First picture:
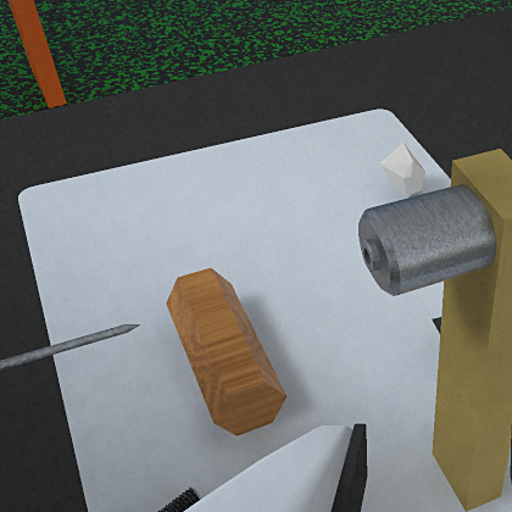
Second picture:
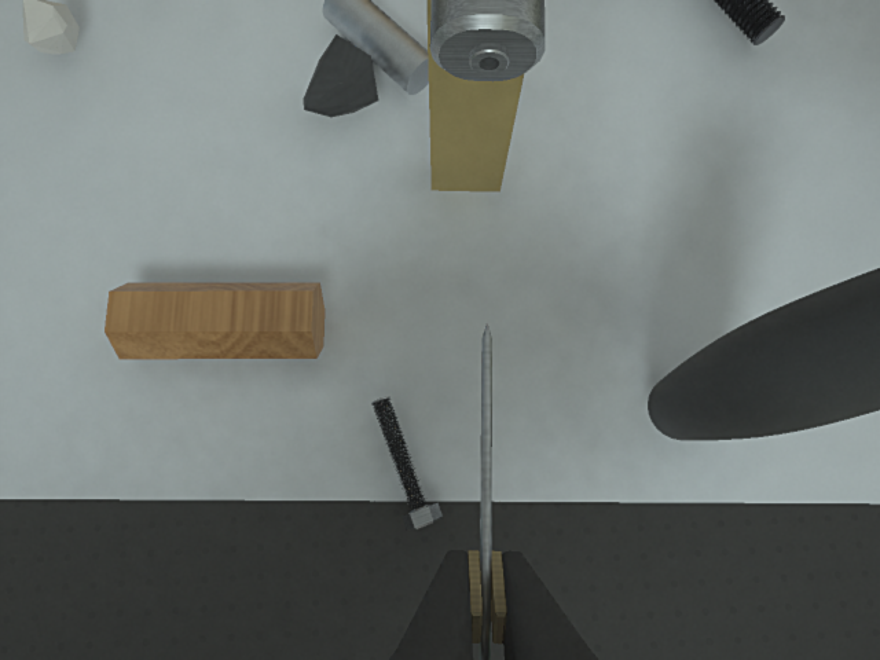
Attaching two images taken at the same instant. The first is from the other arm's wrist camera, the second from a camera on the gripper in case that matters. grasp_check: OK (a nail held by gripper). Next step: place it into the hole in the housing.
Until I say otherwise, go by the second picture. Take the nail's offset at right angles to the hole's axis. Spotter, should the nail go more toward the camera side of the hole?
Yes

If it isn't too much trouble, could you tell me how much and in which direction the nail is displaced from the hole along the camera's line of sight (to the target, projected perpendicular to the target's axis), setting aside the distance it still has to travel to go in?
1 mm away from the camera
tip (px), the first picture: (139, 324)
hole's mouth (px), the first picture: (367, 256)
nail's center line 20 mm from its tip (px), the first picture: (51, 350)
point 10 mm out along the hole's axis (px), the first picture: (331, 266)
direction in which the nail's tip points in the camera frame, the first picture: [0.89, -0.29, 0.35]
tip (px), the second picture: (487, 323)
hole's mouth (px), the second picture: (489, 63)
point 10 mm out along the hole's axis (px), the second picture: (489, 103)
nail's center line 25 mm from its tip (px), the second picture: (486, 448)
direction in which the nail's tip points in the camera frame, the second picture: [0.02, -0.97, 0.22]
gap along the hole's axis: 59 mm
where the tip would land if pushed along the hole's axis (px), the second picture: (488, 66)
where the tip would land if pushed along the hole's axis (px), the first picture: (367, 259)

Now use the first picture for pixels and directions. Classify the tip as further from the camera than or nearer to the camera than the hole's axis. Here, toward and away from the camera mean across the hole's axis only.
further

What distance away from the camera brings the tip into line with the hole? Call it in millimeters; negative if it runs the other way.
-1
